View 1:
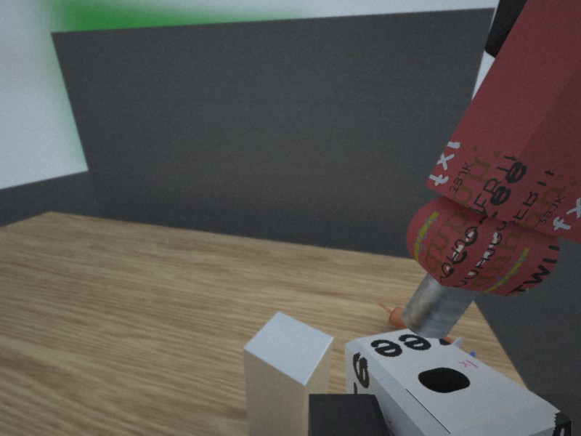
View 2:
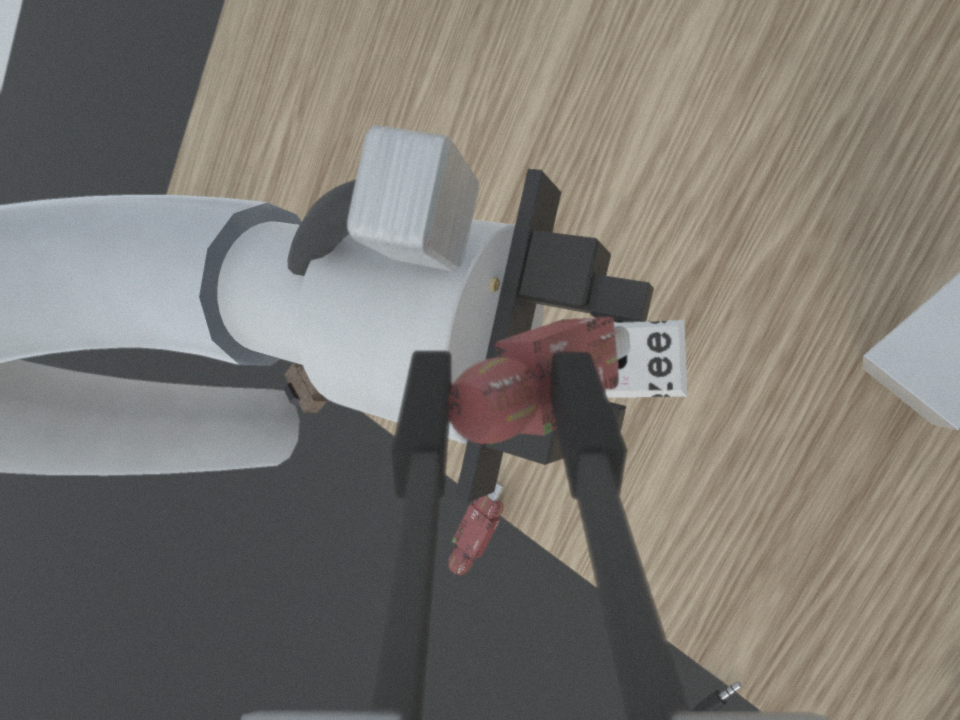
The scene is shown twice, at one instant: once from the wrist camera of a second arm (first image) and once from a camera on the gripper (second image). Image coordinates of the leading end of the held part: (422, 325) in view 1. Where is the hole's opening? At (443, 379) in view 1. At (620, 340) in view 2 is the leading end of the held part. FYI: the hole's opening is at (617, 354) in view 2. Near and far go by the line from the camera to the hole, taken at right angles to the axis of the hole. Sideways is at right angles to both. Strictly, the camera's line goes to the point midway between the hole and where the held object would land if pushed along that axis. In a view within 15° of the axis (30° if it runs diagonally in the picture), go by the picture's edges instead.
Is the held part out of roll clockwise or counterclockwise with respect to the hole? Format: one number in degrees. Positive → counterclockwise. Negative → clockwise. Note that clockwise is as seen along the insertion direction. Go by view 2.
0
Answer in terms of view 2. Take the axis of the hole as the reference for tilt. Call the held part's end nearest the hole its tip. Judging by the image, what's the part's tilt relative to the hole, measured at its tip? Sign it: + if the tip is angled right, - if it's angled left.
23°
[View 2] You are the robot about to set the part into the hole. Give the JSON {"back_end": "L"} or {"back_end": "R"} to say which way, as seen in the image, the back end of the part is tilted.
{"back_end": "L"}
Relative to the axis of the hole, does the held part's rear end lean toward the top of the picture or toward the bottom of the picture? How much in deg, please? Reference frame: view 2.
Down, 15 deg
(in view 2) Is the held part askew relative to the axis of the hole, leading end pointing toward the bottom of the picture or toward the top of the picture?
Up
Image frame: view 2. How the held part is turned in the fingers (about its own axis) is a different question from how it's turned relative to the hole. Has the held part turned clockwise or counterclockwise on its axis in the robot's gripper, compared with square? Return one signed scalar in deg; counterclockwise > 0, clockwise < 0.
10
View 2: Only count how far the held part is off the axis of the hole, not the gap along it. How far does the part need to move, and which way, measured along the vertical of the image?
3.4 mm toward the bottom
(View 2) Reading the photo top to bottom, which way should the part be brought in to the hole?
Toward the bottom
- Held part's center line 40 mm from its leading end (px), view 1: (573, 107)
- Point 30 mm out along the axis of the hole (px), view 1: (441, 222)
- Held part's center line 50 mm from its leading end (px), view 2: (532, 382)
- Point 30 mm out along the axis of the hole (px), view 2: (616, 346)
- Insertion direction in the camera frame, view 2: [0.24, 0.06, 0.97]
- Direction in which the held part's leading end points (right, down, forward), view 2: [0.60, -0.22, 0.77]
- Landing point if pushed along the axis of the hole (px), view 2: (621, 344)
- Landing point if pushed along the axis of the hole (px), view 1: (423, 378)
